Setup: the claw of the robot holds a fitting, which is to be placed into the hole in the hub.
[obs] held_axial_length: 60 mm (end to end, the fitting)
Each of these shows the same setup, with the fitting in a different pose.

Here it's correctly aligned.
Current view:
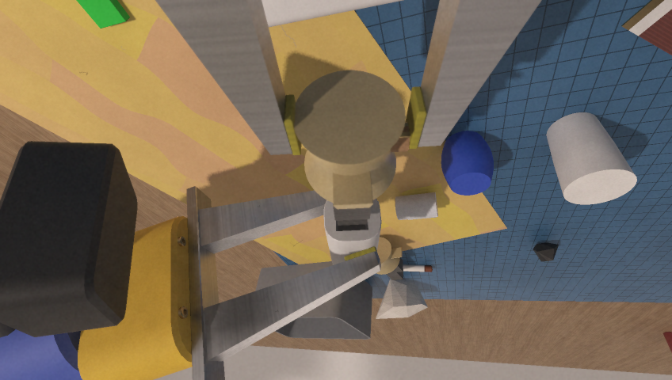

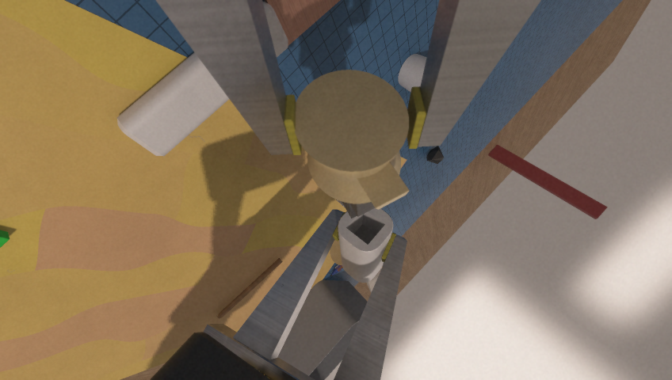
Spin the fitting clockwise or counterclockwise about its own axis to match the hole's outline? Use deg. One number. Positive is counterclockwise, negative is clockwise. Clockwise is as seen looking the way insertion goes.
22

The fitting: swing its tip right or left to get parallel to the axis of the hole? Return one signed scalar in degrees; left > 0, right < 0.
2

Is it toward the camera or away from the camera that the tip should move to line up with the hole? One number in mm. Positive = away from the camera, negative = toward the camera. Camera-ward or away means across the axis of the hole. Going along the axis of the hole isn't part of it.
-1.5

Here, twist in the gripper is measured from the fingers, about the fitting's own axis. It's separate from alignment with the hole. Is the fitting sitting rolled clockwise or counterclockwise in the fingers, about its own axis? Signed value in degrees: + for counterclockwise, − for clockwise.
26

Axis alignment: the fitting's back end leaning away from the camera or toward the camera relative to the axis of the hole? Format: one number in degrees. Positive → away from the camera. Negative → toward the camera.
-6

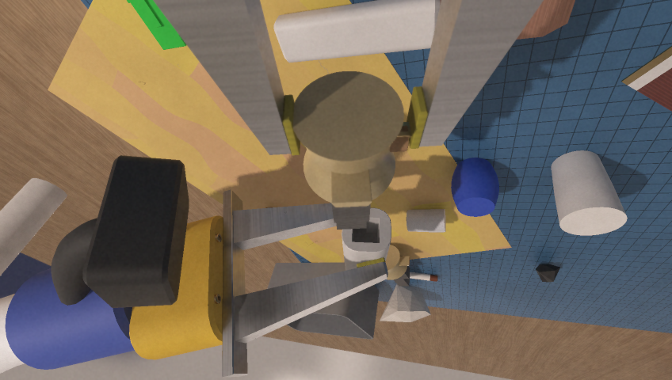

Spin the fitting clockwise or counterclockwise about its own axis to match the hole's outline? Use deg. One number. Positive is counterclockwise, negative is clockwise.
-5

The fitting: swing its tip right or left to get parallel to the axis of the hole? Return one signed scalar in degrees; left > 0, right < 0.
0

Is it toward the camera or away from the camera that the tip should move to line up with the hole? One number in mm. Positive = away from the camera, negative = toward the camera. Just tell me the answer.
5.7

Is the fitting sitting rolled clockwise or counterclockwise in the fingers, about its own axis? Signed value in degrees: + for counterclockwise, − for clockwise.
0

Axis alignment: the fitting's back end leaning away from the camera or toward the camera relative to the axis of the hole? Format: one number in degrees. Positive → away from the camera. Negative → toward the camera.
2

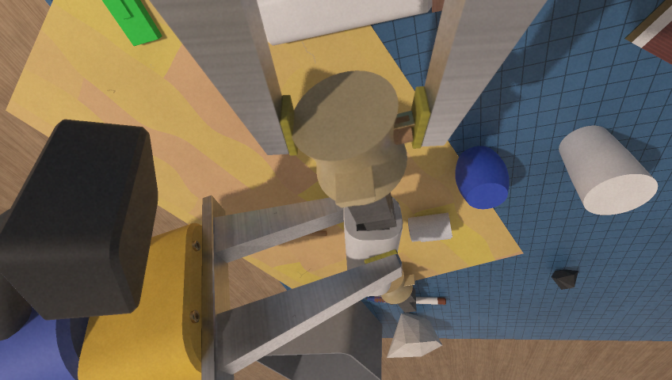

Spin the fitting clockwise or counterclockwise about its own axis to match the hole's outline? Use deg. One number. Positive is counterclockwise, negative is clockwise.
0

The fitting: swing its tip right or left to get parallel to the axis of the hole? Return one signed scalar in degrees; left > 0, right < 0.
12

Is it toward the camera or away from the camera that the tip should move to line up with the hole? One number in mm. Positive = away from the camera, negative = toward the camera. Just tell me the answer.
1.8

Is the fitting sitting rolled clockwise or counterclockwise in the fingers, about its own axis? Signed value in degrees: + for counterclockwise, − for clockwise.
0

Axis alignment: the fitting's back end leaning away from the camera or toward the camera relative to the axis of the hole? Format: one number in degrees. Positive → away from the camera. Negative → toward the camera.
-6

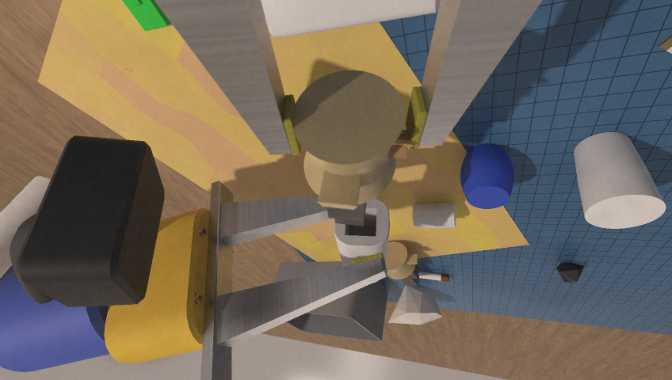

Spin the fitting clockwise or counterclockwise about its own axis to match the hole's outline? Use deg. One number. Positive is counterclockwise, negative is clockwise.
4

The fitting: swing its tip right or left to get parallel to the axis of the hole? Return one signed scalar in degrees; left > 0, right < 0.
-2

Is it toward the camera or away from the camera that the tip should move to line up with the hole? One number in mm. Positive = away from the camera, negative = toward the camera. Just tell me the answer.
-0.5

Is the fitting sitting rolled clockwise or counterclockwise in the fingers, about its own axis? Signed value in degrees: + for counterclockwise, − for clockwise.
-10

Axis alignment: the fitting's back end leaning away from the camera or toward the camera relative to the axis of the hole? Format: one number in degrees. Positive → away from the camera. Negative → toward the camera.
0

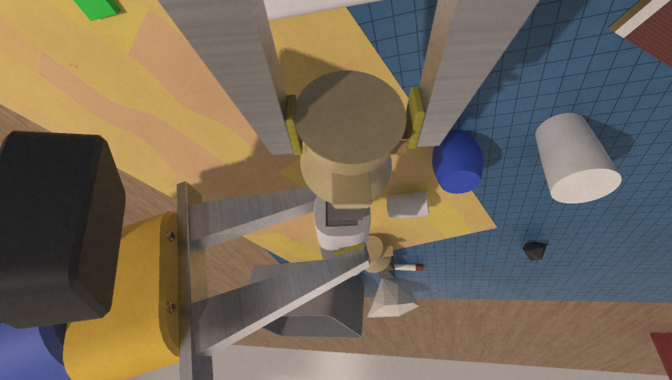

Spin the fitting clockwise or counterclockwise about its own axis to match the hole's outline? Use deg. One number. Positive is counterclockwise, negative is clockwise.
0

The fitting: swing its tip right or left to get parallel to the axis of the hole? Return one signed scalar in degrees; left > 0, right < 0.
-3

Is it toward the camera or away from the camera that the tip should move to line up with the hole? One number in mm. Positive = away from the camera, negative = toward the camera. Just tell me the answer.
2.1

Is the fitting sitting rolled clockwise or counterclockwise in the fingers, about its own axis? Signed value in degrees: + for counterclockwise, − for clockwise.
0

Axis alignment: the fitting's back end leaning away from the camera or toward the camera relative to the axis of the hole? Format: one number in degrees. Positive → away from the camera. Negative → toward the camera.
0

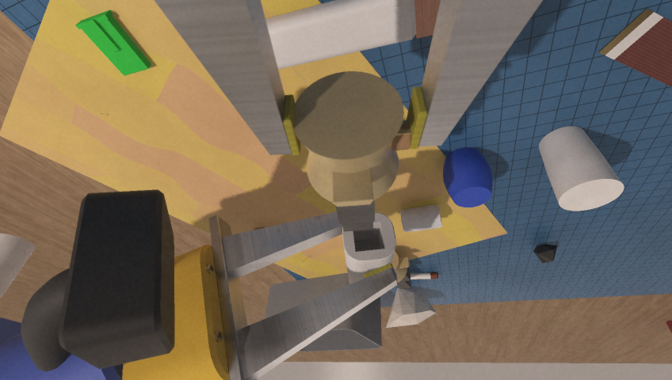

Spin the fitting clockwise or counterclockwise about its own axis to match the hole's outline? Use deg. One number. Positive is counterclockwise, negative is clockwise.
3

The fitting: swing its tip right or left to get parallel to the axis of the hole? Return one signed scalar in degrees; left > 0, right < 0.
2

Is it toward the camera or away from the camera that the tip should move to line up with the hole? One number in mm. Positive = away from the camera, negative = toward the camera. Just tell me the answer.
0.3

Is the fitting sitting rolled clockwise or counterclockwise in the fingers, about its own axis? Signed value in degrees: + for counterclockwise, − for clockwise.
0

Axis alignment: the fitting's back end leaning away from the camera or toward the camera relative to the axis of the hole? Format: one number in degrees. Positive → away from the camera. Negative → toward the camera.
2

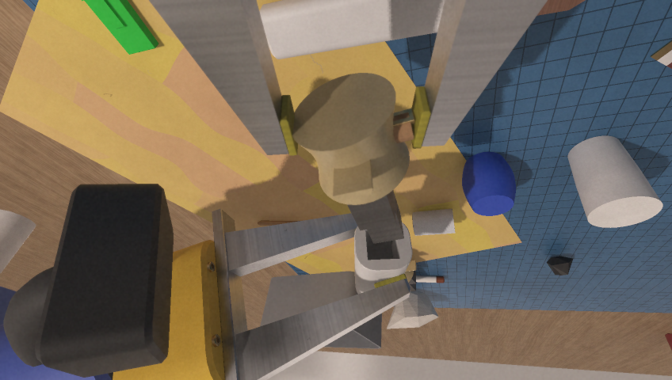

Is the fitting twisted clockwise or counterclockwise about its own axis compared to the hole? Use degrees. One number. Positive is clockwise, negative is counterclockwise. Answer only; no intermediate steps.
0

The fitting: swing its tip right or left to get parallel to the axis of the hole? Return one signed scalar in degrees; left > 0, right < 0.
18

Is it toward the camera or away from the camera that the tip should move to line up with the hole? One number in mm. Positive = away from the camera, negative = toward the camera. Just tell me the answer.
-1.4

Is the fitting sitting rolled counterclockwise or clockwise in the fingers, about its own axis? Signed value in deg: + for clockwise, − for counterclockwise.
2

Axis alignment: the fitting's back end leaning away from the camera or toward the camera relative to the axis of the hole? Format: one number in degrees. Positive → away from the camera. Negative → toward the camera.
7
